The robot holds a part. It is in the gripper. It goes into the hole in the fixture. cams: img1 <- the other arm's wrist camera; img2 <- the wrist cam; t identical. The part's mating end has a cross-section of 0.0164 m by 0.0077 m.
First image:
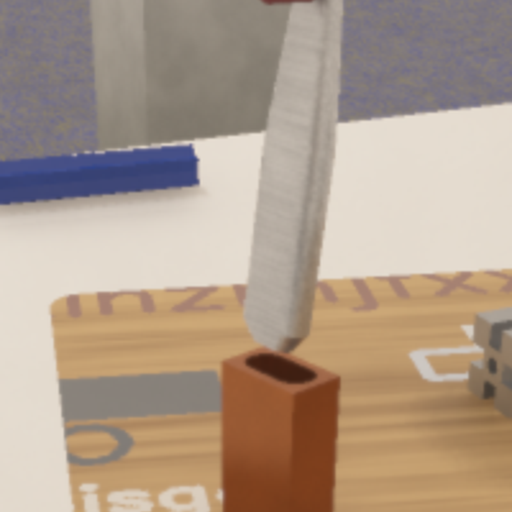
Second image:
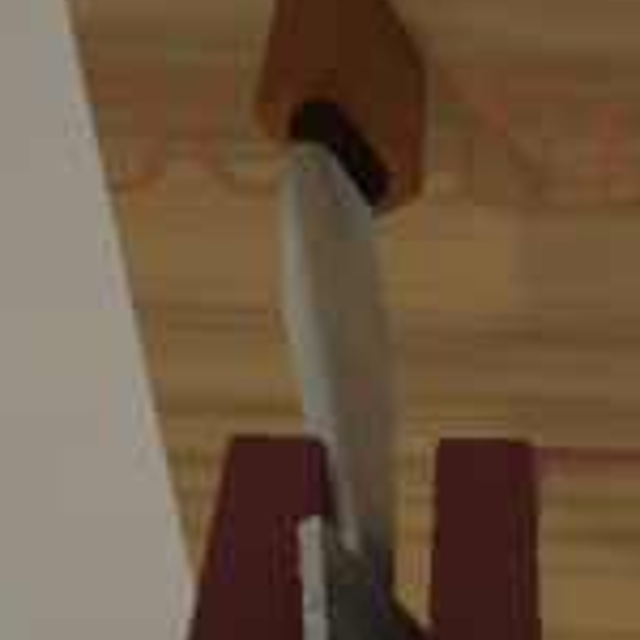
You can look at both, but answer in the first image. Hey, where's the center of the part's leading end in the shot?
(273, 345)
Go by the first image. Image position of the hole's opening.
(280, 368)
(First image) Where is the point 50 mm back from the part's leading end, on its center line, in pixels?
(309, 69)
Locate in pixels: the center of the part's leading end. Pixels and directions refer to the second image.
(325, 181)
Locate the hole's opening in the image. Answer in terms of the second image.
(340, 155)
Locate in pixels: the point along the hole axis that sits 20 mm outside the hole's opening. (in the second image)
(330, 242)
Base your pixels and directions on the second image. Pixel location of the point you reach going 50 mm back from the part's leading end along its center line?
(349, 414)
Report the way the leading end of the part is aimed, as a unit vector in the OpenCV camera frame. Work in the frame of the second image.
[-0.15, -0.70, 0.69]
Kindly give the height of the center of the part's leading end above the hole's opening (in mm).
5 mm
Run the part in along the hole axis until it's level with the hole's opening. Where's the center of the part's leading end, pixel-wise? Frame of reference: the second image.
(328, 160)
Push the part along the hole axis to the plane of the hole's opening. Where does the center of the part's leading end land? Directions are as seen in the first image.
(273, 370)
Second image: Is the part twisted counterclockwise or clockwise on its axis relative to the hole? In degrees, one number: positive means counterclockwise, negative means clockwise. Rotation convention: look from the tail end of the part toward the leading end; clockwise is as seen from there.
-2
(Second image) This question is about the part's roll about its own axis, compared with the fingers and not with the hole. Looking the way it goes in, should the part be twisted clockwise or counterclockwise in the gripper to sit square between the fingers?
It should be twisted clockwise in the gripper.
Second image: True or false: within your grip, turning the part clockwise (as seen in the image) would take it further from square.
False
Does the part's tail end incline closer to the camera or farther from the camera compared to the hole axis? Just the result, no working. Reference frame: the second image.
Closer
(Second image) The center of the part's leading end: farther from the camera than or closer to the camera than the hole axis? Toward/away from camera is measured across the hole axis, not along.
Farther
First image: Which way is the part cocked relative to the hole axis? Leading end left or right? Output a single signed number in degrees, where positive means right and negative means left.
-6
